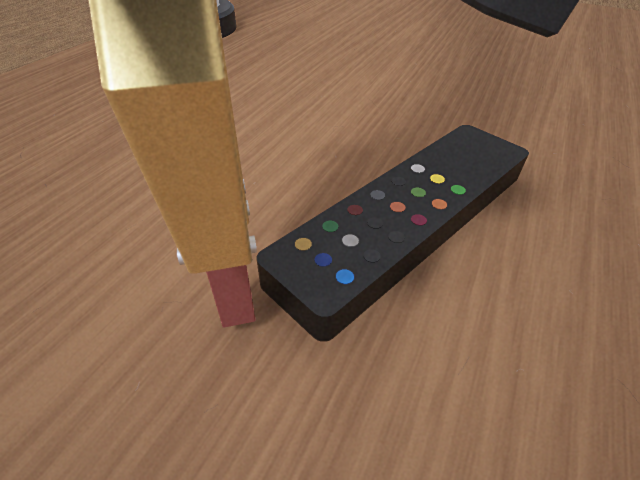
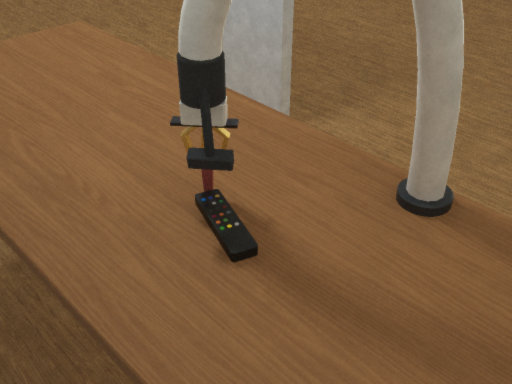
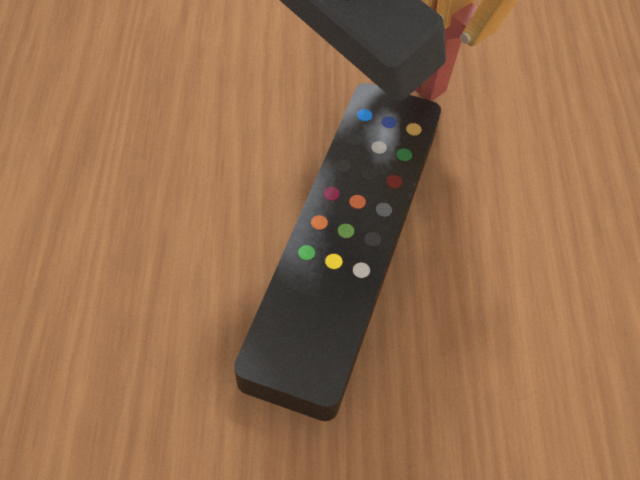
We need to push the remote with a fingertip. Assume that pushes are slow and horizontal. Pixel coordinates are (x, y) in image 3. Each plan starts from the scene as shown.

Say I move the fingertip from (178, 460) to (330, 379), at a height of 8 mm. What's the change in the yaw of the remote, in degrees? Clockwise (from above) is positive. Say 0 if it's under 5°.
-10

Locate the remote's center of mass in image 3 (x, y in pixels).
(347, 234)

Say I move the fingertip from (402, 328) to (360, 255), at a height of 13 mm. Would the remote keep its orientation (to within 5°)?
No.

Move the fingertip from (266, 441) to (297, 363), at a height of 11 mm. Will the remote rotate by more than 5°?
No

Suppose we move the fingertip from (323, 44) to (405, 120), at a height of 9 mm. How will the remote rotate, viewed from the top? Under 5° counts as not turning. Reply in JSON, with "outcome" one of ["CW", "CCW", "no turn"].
{"outcome": "CW"}

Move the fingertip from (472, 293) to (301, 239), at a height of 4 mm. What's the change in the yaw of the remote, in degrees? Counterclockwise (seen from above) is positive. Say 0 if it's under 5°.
-31

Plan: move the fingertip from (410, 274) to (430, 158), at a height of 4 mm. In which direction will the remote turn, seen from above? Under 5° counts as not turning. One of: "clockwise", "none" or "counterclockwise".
none

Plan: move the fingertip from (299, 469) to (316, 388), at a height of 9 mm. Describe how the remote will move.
It slides along with almost no turn.

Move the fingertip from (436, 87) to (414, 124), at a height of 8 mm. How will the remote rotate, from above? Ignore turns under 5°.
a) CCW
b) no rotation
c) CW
b
